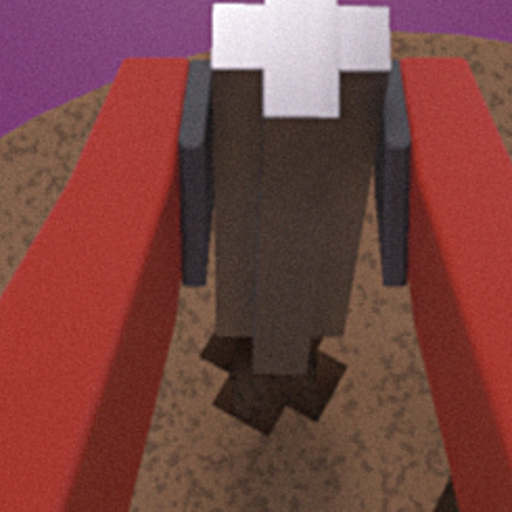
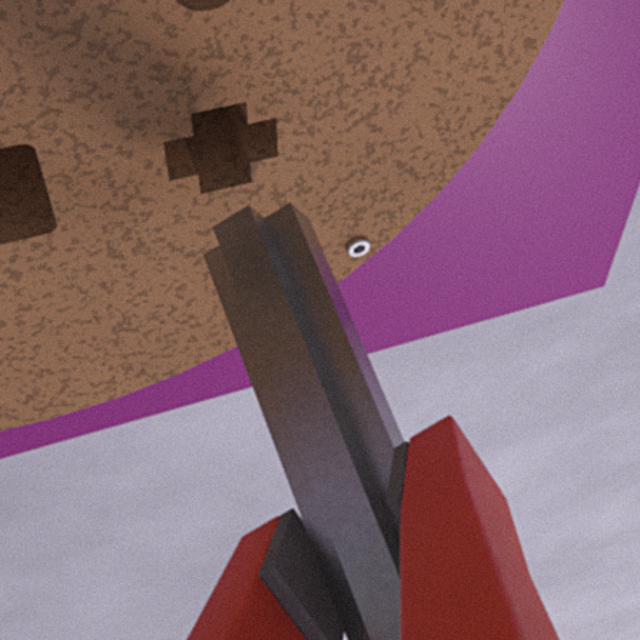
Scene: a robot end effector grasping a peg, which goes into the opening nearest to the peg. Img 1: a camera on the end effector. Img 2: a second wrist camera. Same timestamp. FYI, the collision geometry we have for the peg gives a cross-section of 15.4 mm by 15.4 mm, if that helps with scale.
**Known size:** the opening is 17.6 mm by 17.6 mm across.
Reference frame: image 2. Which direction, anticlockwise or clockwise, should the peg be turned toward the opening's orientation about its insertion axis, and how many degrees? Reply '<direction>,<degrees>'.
clockwise,29

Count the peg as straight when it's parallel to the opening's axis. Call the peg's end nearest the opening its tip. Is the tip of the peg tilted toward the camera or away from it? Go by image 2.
toward

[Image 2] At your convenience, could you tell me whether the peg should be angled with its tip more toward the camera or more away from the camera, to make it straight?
Away

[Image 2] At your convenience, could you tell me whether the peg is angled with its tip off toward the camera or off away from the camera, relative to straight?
Toward

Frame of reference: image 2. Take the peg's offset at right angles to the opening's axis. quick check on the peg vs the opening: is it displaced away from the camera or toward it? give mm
away from the camera, 2.0 mm

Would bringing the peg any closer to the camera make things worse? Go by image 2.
No

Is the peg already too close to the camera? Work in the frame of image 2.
No
